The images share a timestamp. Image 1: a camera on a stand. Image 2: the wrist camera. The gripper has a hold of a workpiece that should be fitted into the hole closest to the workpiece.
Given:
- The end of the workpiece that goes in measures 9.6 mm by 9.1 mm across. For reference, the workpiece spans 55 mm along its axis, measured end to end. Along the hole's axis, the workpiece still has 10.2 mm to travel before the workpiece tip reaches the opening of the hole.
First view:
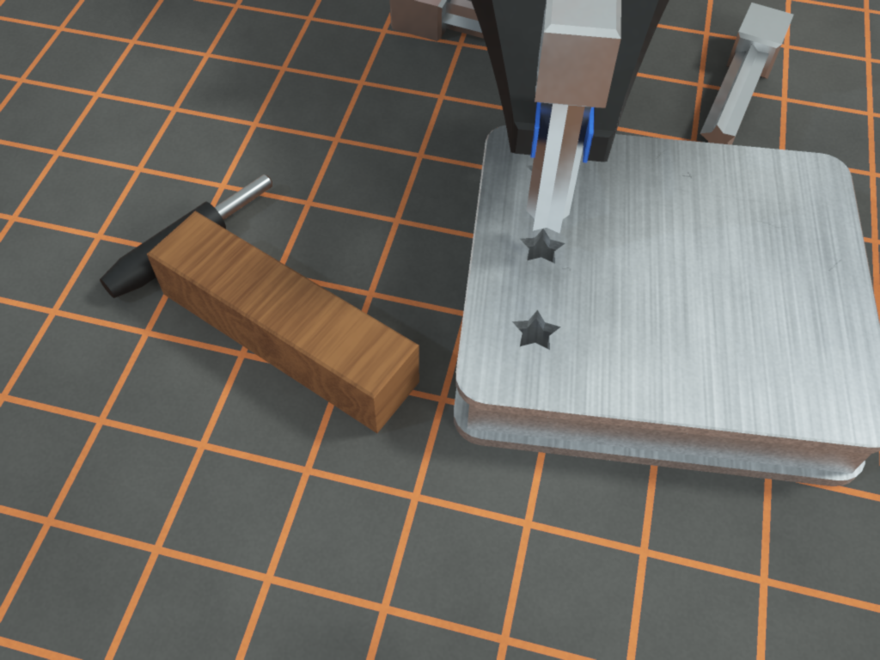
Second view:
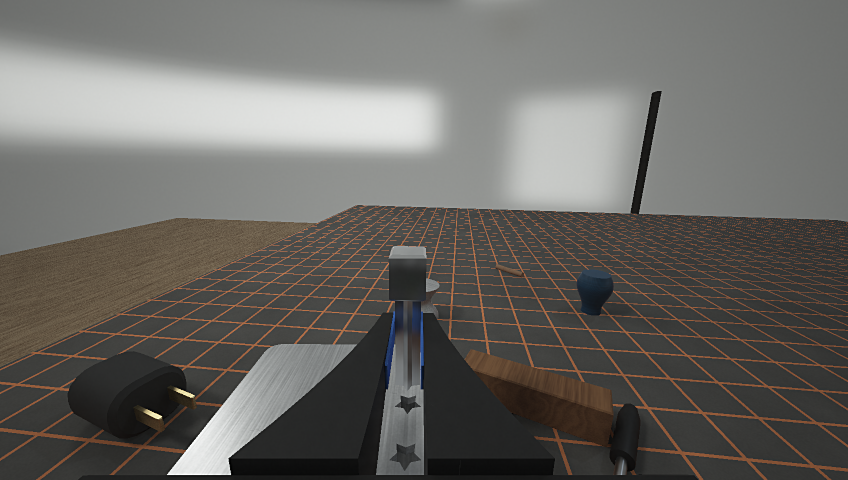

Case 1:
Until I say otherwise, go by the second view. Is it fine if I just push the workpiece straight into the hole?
Yes. It's lined up and straight, so push it straight in.
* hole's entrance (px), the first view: (541, 246)
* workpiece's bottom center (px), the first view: (547, 218)
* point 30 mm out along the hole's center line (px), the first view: (558, 154)
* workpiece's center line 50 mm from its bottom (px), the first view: (580, 31)
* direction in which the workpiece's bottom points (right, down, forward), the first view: [-0.01, 0.56, 0.83]
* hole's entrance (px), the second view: (407, 403)
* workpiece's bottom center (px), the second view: (407, 382)
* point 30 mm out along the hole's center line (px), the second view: (408, 338)
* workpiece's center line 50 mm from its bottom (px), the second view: (408, 263)
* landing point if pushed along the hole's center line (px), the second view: (407, 403)
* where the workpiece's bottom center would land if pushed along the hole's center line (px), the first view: (542, 246)
